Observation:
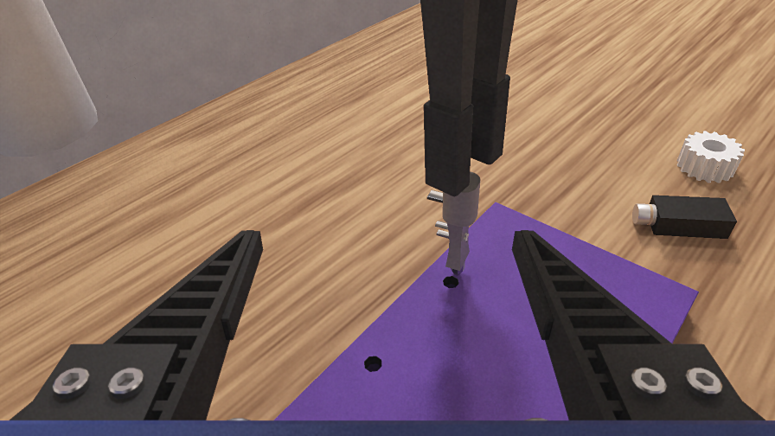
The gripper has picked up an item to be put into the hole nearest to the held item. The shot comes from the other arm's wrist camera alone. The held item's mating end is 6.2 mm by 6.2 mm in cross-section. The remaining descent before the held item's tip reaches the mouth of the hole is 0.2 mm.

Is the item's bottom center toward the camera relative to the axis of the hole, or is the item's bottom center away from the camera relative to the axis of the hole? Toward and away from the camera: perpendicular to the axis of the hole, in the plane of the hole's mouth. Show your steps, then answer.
Bottom at (456, 273), hole at (450, 282)
Gap along the axis ≈ 0.2 mm
Pushed straight in, it lands at (456, 273)
Its miss has a component of 8.8 px away from the camera
Scale that way ≈ 1.68 px/mm
Offset = 8.8 / 1.68 = 5.2 mm
Final answer: away
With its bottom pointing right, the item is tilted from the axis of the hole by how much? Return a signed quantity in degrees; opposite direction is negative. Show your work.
Bottom at (456, 273)
30 mm back along its center line: (459, 224)
If it were straight, that would be at (458, 225)
The difference has a component of 0.6 px right
At about 2.43 px/mm, that's 0.6 / 2.43 = 0.2 mm
Its rear end leans asin(0.2 / 30) = 0° that way
Final answer: 0
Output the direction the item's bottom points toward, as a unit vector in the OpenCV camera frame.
[0.05, 0.75, 0.66]
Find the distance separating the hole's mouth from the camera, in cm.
23.4 cm
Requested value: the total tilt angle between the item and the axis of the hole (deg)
1
